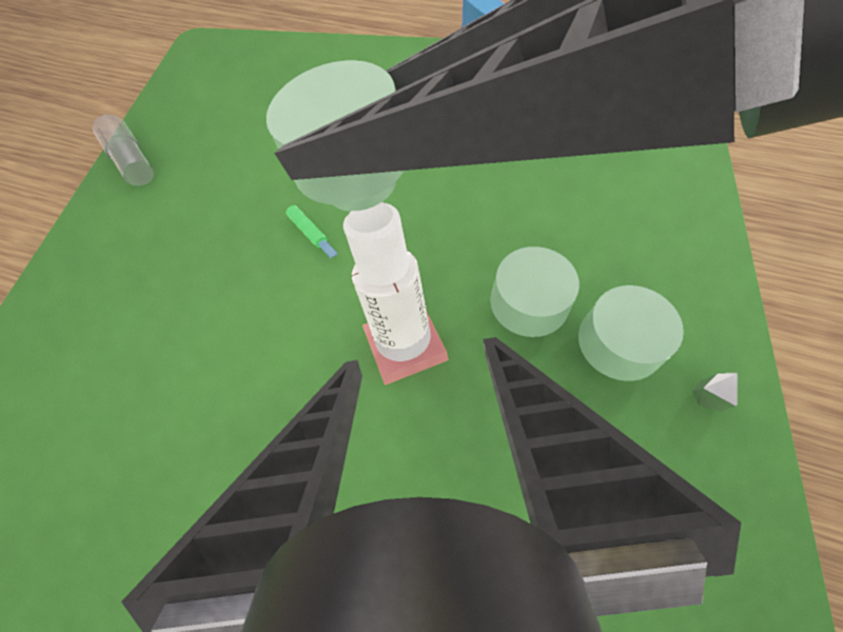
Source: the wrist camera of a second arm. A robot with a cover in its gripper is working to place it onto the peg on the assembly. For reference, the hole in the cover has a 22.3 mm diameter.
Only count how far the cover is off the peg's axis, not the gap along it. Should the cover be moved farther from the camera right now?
No
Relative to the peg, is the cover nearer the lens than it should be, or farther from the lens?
Farther
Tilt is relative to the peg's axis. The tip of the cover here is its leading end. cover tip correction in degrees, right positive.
-5
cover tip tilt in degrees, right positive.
5
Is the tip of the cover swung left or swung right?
It's swung right.
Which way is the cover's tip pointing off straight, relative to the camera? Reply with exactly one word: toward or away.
away
